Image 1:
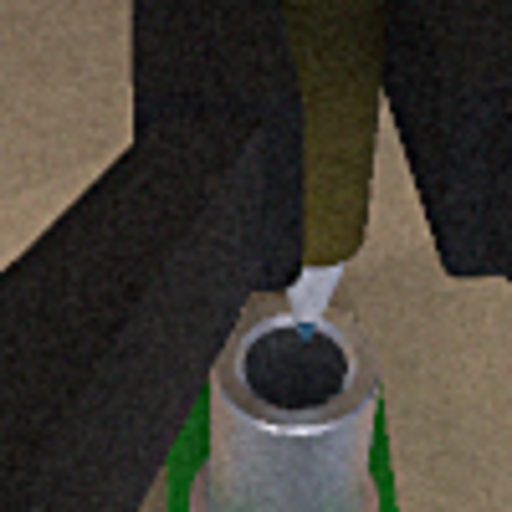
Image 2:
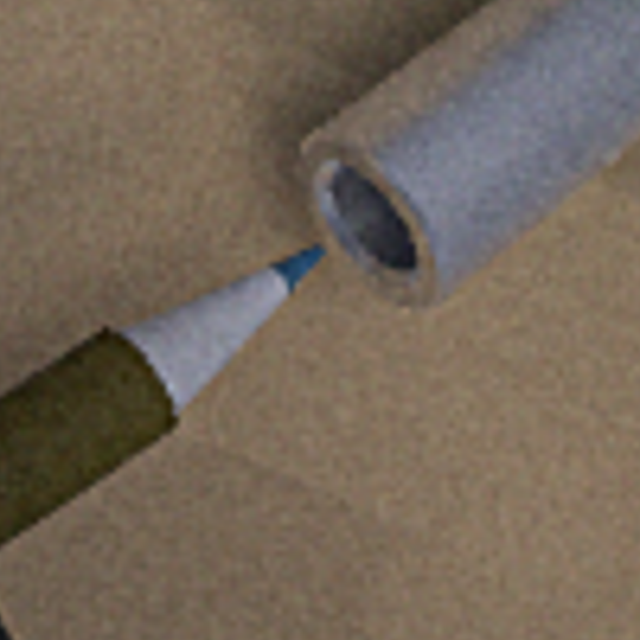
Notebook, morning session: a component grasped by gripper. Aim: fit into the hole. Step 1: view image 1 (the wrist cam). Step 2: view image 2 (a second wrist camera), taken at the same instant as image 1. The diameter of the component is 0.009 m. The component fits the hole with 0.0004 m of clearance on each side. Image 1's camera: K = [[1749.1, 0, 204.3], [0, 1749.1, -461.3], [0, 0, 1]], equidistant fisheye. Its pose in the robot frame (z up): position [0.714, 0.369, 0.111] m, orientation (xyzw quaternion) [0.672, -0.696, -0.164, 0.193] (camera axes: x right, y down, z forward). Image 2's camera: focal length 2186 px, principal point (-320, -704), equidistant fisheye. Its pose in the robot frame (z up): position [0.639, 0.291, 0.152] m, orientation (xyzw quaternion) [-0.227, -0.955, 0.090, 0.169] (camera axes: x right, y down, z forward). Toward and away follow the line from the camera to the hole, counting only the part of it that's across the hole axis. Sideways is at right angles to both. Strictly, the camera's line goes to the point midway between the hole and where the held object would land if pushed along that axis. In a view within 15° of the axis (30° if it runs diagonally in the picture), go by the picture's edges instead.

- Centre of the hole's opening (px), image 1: (295, 361)
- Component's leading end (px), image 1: (305, 337)
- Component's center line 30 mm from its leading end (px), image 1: (321, 127)
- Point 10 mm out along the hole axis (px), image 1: (300, 301)
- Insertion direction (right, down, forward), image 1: [-0.01, 0.87, 0.49]
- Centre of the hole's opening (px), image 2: (366, 225)
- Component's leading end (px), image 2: (321, 249)
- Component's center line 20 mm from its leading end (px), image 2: (100, 405)
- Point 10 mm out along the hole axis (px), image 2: (261, 302)
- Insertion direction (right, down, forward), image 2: [0.85, -0.38, 0.36]
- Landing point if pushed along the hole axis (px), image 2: (362, 218)
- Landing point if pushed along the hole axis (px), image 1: (303, 361)
